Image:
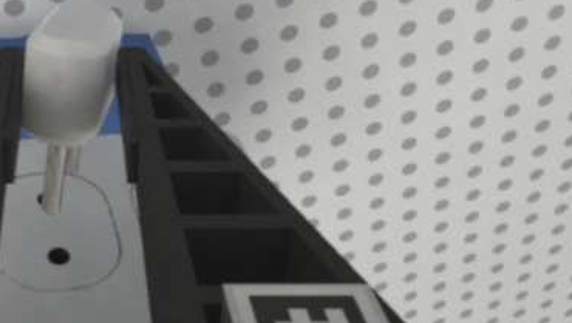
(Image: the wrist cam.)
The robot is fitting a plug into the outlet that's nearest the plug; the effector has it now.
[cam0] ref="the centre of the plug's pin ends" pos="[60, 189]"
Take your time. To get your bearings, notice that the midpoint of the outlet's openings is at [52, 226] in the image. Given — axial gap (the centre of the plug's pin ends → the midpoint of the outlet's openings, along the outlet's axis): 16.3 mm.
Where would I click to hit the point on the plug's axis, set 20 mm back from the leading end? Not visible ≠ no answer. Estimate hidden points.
[68, 110]
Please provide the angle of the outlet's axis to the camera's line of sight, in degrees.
44
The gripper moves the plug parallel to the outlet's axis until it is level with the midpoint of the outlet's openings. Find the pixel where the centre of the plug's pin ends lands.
[56, 239]
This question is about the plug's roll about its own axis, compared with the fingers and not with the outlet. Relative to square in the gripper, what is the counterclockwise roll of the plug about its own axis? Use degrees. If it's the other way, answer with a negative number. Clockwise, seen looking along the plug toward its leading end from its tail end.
-12
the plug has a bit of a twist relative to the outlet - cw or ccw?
cw
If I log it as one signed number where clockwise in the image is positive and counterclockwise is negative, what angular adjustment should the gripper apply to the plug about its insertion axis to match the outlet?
-23°
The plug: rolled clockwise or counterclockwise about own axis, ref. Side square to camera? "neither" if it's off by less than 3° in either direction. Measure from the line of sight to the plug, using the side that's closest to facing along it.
Clockwise
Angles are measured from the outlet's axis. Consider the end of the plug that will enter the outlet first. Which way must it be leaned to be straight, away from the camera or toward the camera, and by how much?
Away from the camera, 14°
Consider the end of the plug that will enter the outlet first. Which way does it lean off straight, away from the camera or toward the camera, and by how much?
Toward the camera, 14°
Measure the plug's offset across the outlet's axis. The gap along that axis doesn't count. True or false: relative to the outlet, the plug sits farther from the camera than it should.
False
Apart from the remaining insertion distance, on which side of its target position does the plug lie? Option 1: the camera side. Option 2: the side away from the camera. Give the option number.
1
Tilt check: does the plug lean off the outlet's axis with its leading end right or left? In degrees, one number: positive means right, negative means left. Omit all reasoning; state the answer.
-1
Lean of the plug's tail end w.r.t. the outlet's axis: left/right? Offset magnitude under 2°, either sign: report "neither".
neither
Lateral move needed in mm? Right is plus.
-1.0 mm
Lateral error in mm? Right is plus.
1.0 mm
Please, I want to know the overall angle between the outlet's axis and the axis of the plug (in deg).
14
